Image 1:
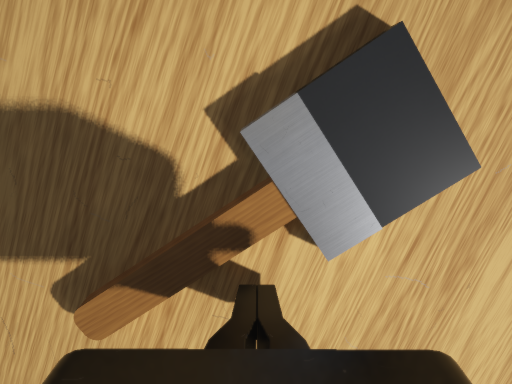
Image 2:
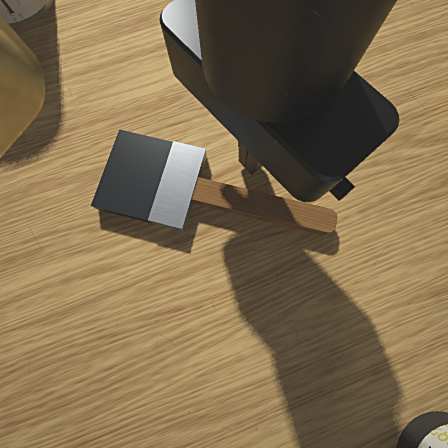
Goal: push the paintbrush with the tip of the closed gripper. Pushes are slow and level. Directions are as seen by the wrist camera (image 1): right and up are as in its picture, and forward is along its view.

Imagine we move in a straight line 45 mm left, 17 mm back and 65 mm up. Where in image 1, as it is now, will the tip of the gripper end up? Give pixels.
(147, 150)

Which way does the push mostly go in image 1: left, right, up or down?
up

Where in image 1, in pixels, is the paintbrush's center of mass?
(295, 188)

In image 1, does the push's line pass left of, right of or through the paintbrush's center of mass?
Left of it

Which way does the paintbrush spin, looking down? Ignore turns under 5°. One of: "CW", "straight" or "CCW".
CW
